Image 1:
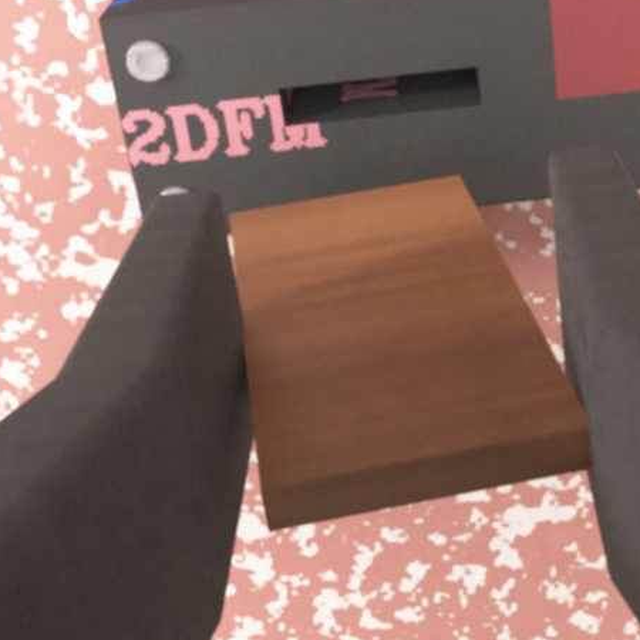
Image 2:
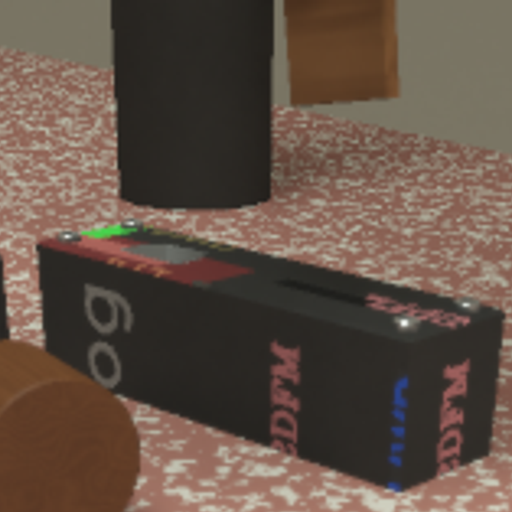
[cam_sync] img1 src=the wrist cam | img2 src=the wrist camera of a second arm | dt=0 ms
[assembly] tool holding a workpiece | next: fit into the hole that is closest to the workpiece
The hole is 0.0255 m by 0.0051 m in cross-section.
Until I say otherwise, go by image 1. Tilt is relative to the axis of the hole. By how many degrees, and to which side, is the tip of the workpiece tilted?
9° to the left
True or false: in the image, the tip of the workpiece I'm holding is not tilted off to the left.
False
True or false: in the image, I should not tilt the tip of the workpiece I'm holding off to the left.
True
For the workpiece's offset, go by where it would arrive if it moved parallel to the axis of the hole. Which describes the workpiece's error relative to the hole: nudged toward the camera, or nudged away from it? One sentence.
It's nudged away from the camera.
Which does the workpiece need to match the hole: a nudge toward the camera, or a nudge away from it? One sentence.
It needs a nudge toward the camera.
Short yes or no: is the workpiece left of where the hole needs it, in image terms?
Yes
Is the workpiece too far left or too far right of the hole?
left
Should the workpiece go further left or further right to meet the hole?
right
